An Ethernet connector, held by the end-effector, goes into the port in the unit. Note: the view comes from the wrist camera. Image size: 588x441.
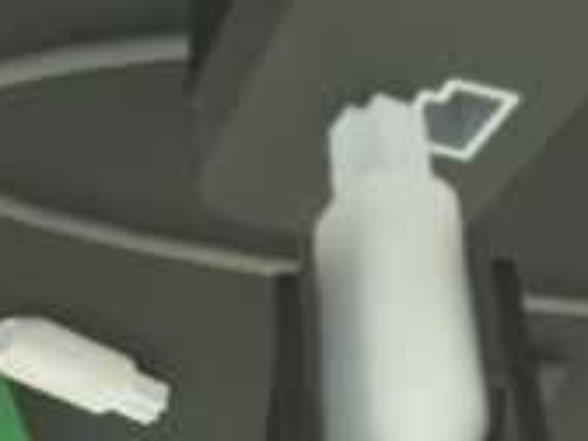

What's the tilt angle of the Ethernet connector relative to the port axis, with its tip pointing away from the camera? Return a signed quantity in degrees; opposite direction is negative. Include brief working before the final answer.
Tip at (376, 131)
30 mm back along its center line: (393, 315)
If it were straight, that would be at (379, 338)
The difference has a component of 19.2 px towards the camera
At about 3.99 px/mm, that's 19.2 / 3.99 = 4.8 mm
Its rear end leans asin(4.8 / 30) = 9° that way, so its tip points away from the camera
Answer: 9
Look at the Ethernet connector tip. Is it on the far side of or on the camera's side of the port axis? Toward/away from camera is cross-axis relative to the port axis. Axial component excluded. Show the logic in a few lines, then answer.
Tip at (376, 131), port at (459, 120)
Gap along the axis ≈ 2.3 mm
Pushed straight in, it lands at (376, 116)
Its miss has a component of 7.9 px towards the camera
Scale that way ≈ 4.62 px/mm
Offset = 7.9 / 4.62 = 1.7 mm
Answer: Camera's side
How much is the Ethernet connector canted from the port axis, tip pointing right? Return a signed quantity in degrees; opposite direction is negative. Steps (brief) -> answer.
Tip at (376, 131)
30 mm back along its center line: (393, 315)
If it were straight, that would be at (379, 338)
The difference has a component of 16.6 px right
At about 8.66 px/mm, that's 16.6 / 8.66 = 1.9 mm
Its rear end leans asin(1.9 / 30) = 4° that way, so its tip points left
Answer: -4
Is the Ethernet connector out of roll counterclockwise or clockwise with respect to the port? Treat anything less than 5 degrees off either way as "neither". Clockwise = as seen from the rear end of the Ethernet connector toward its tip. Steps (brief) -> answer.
Across its tip, its midline runs from (347, 120) to (405, 142)
Matched to the port, that would run from (344, 123) to (407, 138)
So it's rolled about 8° clockwise
Answer: Clockwise
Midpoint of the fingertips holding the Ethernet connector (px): (390, 290)
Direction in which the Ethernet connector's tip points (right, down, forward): [-0.02, -0.77, 0.63]
